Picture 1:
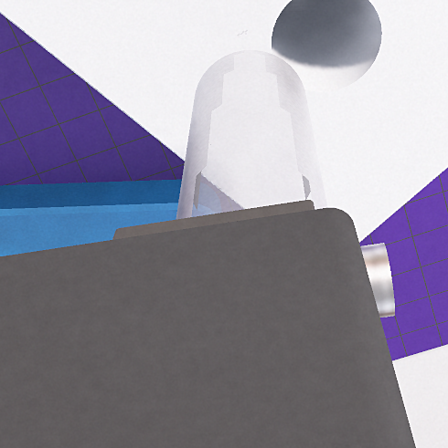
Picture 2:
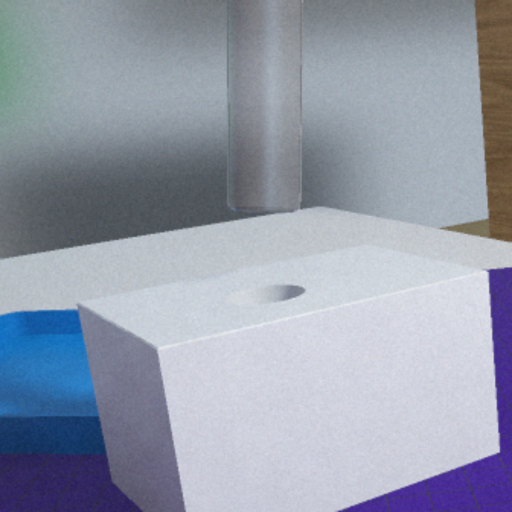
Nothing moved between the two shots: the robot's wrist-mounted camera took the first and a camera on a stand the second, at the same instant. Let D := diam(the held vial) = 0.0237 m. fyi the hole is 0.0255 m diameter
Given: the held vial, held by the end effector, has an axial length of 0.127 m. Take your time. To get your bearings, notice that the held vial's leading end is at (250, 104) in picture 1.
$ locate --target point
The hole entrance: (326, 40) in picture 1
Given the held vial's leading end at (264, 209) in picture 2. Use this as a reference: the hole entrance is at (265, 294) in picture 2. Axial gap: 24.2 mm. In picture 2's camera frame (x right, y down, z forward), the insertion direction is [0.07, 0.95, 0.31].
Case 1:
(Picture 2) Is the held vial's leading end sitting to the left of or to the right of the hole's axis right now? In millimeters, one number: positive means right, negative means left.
3.3
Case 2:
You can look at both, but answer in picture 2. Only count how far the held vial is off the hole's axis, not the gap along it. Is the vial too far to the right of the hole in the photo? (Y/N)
Y
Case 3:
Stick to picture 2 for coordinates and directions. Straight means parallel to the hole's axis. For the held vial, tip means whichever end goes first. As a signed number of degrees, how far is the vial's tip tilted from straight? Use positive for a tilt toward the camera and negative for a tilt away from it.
+2°
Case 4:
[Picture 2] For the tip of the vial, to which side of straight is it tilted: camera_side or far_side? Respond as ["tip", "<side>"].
["tip", "camera_side"]
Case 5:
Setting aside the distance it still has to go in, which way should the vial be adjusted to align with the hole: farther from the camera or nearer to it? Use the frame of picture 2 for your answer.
Nearer
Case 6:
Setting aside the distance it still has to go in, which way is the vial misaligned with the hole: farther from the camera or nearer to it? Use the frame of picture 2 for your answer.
Farther
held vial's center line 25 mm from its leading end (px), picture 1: (250, 145)
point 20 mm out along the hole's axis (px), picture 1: (341, 73)
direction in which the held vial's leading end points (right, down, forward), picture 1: [0.03, -0.47, 0.88]
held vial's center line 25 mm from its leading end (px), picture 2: (264, 133)
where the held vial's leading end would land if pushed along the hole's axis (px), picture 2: (274, 280)
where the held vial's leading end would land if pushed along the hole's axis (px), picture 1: (241, 61)
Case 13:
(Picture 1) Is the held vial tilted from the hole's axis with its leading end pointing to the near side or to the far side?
far side
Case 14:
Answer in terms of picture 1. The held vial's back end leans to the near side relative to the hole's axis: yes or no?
yes
